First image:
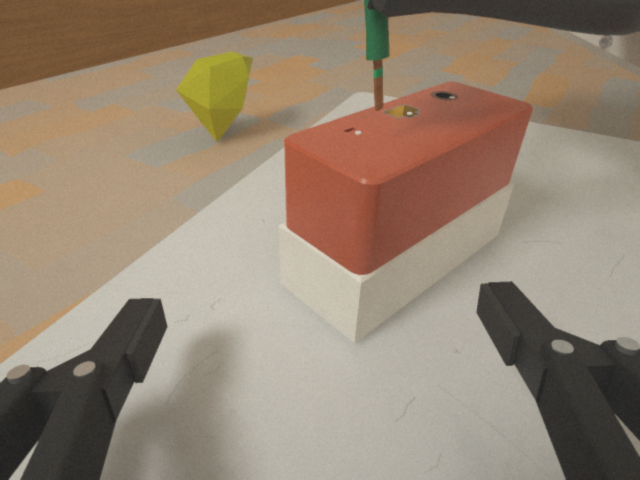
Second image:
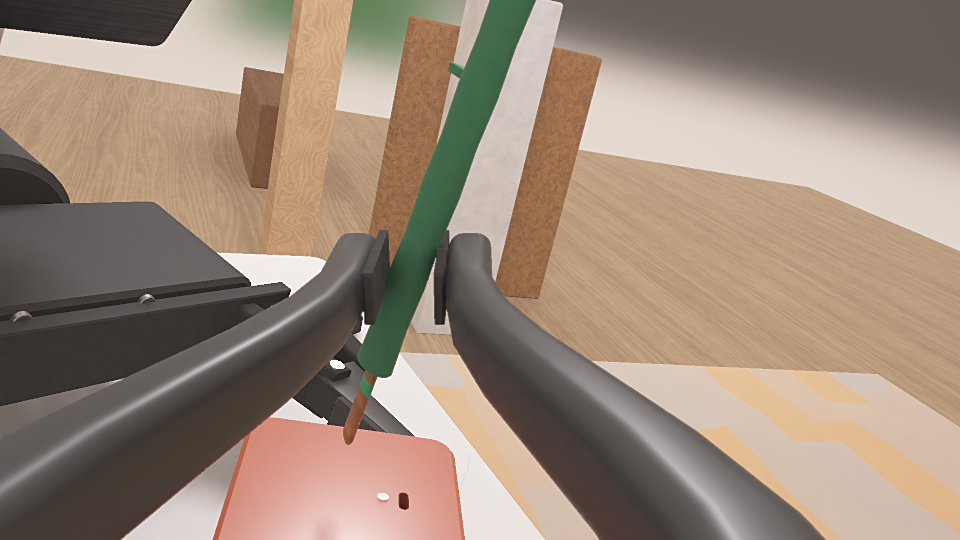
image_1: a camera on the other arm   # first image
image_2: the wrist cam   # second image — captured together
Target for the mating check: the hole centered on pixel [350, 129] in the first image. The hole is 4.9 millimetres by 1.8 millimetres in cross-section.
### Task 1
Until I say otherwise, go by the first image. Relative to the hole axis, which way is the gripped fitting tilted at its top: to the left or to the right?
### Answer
left
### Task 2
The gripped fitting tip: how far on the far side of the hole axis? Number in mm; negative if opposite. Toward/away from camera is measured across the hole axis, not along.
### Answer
-8.1
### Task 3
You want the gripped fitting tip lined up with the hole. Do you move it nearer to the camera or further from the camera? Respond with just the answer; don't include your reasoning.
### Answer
further
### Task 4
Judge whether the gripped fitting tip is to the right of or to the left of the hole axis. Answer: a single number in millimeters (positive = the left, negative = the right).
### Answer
-8.5
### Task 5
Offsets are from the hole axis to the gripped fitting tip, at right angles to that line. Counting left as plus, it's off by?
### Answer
-8.5 mm
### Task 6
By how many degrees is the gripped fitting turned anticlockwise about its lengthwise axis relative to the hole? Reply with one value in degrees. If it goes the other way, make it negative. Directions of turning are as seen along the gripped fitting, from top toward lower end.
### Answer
12.3
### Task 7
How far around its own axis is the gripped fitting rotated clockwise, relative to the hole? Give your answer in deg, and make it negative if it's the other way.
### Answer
-12.3
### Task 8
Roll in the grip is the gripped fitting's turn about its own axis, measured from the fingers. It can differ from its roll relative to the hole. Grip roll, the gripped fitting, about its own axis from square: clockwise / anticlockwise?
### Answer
anticlockwise
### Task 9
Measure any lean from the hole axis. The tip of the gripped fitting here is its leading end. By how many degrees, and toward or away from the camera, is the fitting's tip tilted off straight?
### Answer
4.8 degrees, toward the camera.
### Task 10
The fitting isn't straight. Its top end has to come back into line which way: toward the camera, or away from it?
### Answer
toward
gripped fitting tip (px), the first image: x=379, y=109
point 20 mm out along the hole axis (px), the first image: x=354, y=67
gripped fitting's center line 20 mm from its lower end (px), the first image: x=377, y=37
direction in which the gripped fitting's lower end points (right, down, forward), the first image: [0.09, 0.85, 0.52]
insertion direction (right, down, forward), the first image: [-0.03, 0.80, 0.60]
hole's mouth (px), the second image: x=403, y=500
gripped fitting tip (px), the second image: x=346, y=438
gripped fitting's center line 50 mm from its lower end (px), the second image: x=451, y=162
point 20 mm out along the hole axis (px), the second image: x=426, y=401
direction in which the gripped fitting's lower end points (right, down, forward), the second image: [-0.36, 0.89, 0.27]
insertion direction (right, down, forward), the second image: [-0.22, 0.92, 0.32]
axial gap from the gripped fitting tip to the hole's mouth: 10.5 mm
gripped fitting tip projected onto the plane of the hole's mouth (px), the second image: x=336, y=490
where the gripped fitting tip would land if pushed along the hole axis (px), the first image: x=375, y=141
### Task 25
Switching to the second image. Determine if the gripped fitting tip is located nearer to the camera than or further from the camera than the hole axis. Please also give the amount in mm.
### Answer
nearer, 0.7 mm
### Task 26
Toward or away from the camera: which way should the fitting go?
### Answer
Away from the camera
